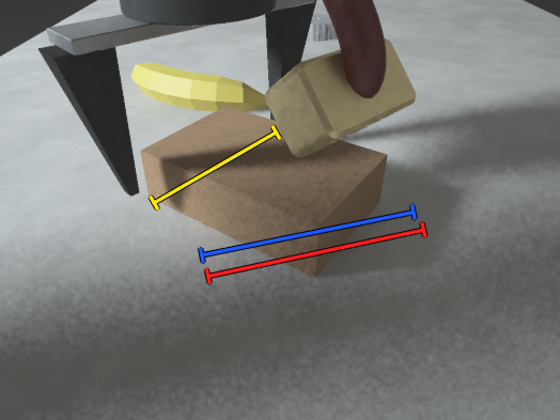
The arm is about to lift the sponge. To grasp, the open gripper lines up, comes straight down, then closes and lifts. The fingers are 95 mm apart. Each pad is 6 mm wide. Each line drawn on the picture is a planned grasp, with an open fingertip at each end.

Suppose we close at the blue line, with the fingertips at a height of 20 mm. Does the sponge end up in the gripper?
No.
